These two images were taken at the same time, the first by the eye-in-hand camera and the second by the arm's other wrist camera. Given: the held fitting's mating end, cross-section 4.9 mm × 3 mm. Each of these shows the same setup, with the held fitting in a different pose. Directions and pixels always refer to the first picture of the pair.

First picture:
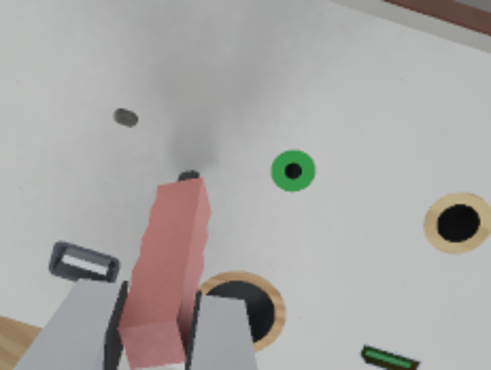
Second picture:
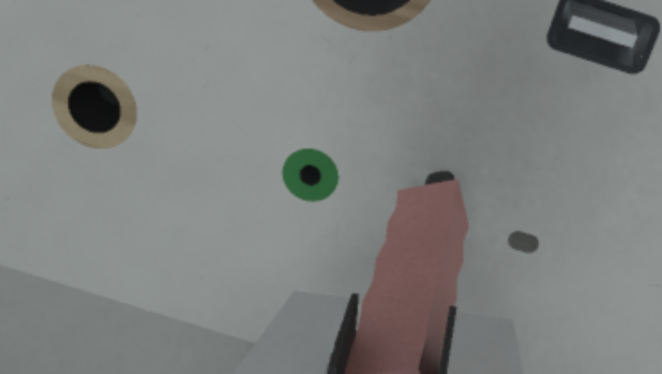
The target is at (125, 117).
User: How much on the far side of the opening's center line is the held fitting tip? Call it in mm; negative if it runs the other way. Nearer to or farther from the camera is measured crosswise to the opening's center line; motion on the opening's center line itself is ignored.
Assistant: 6.9
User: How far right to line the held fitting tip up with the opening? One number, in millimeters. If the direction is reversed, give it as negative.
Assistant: -17.3
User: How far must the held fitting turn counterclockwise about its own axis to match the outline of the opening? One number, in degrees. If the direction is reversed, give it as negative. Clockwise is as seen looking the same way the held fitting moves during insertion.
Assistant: -30
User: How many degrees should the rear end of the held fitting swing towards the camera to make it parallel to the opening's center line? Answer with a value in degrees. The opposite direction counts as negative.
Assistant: 0

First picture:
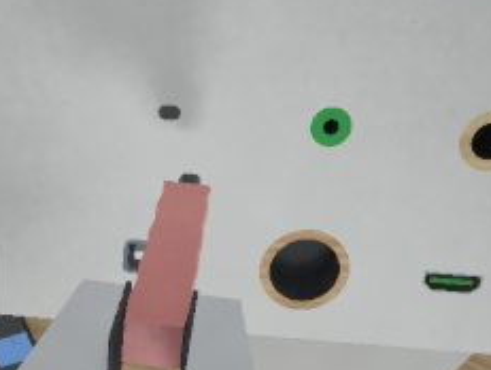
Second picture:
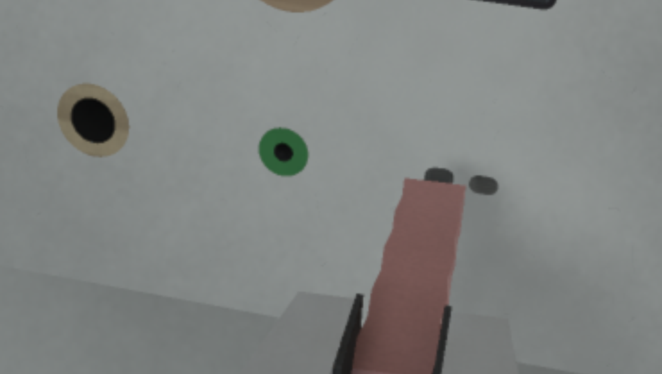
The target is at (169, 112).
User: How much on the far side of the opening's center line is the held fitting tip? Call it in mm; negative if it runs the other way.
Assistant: 9.1
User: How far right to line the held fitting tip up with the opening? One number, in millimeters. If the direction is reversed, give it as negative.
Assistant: -4.5
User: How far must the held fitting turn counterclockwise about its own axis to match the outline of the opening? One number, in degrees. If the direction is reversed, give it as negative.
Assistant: 0
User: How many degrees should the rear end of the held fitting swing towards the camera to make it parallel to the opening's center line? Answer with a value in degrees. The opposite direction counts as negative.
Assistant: 0

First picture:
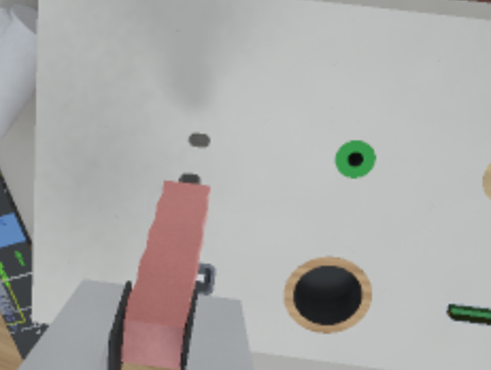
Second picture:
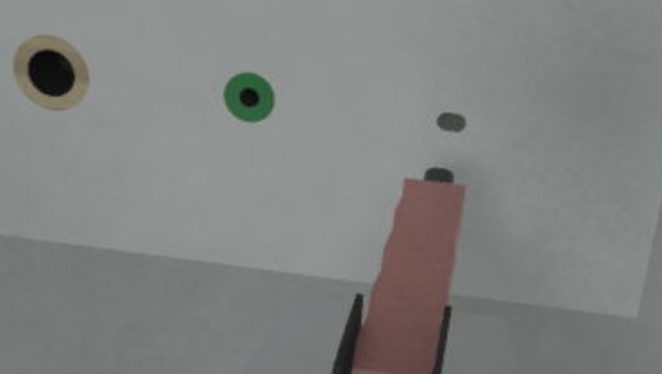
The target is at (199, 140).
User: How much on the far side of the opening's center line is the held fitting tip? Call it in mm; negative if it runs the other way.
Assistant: 0.0
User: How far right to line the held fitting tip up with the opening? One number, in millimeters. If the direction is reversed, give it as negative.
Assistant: 0.0
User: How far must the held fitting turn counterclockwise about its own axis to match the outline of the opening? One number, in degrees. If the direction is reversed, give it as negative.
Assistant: 0
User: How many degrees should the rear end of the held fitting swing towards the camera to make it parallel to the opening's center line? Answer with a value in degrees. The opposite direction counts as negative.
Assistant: 0

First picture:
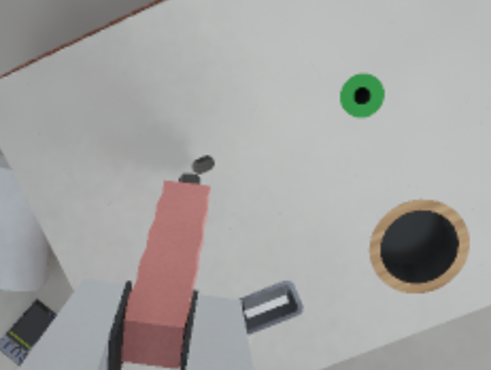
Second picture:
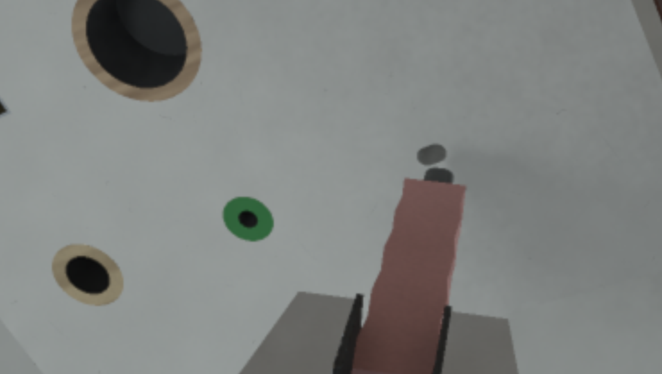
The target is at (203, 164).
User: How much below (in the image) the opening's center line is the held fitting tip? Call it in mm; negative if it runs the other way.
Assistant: 1.2
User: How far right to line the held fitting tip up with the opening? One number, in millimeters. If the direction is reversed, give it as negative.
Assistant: 2.7
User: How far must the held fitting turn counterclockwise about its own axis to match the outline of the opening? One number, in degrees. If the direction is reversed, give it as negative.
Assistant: 30
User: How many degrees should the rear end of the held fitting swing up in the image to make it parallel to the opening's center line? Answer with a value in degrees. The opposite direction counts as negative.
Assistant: 8

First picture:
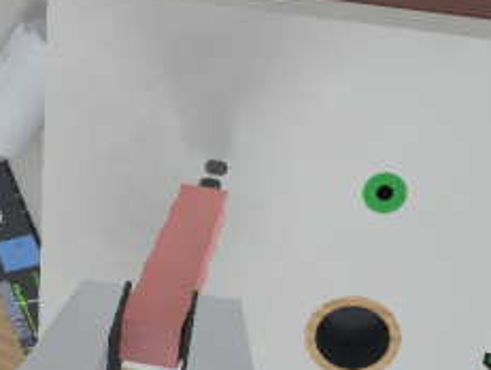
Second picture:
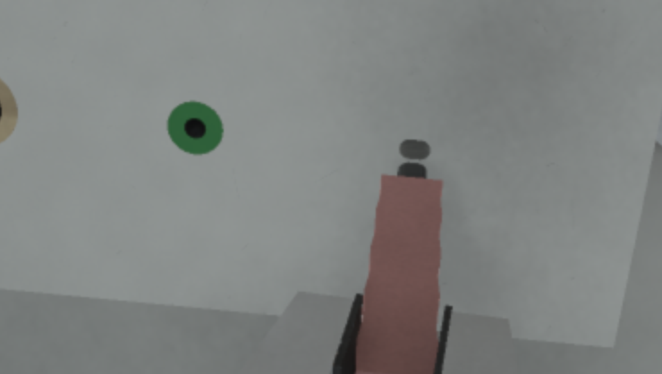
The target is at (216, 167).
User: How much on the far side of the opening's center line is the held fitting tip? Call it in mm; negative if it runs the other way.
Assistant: 0.2
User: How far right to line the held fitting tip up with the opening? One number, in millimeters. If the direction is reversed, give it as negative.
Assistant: -0.1
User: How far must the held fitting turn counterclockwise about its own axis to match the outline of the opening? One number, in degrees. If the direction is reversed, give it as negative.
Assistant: 0
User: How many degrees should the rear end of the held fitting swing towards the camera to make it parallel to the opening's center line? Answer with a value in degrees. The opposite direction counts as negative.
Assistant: 0
